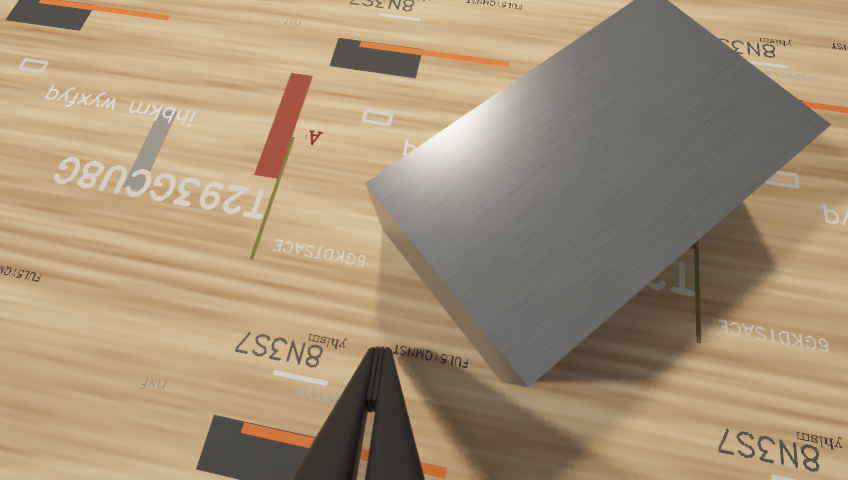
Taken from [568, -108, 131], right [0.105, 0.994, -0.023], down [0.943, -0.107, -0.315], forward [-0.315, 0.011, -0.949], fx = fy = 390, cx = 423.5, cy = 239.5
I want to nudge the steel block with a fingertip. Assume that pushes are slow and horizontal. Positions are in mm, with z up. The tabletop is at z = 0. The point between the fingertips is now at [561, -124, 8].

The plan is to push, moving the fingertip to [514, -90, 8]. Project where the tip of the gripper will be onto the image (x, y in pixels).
[467, 200]

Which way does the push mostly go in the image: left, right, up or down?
up

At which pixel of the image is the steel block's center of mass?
[577, 183]

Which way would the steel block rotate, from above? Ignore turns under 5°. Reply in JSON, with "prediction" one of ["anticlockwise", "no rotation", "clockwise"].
{"prediction": "clockwise"}

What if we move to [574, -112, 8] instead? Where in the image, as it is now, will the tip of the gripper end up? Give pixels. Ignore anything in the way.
[421, 393]

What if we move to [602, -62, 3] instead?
[608, 473]
